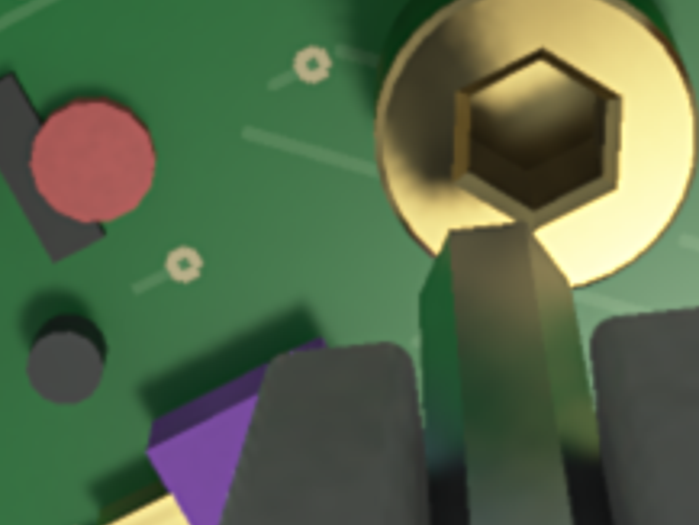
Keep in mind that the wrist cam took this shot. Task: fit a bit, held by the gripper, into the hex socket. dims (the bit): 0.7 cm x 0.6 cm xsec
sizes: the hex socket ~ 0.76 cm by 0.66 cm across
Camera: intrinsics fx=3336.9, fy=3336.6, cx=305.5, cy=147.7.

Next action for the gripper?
Turn the bit 21° counterclockwise, as seen from its back end. Shift the bit 3 mm right and 4 mm to the near side. Then push it straight in.
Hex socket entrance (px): (537, 140)
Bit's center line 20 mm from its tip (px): (510, 431)
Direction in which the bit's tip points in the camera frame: [0.02, -0.25, 0.97]
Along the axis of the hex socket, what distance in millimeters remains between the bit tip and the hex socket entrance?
Can't tell exactly when looking along the axis: about 4 to 21 mm. A look from the side would settle it.
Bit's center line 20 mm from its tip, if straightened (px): (510, 431)
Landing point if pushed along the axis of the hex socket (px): (487, 228)
